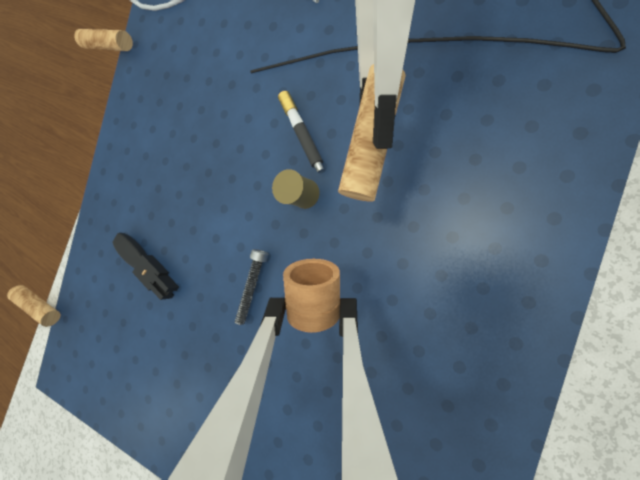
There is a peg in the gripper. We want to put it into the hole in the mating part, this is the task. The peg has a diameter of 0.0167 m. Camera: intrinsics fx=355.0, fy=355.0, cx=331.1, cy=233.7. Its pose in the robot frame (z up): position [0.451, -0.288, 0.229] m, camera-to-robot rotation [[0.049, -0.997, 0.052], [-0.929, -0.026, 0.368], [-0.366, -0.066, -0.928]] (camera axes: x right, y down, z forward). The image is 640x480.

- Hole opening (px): (311, 272)
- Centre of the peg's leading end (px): (356, 195)
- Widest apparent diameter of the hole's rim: 43 px
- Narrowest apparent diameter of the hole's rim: 23 px
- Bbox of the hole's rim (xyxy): [289, 261, 333, 284]
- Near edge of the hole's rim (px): (310, 284)
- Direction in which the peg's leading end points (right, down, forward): [-0.25, 0.97, -0.07]
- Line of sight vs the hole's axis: 59°
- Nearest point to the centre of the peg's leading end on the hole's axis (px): (308, 198)
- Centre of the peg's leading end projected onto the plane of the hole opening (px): (355, 268)

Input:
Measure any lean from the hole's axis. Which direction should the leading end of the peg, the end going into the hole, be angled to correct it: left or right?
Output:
right

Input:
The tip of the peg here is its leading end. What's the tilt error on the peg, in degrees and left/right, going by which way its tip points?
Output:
15° left

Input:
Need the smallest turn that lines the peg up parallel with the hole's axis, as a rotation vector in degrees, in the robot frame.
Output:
[-6, -32, 2]

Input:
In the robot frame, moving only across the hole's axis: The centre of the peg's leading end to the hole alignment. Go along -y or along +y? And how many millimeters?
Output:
+y, 18.9 mm

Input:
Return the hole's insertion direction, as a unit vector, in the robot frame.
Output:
[-0.88, 0.12, -0.46]

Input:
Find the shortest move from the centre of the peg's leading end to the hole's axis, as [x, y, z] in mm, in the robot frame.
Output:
[-2.7, 18.9, 9.9]

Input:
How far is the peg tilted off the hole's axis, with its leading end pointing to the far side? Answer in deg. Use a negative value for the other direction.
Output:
-30

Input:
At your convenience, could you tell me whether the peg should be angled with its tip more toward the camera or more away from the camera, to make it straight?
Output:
Away

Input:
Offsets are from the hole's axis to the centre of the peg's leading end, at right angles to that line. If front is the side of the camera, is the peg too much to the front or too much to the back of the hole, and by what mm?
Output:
Too much to the back, 2.7 mm.

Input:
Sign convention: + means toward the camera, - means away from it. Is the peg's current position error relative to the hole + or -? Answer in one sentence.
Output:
The error is -.
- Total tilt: 33°
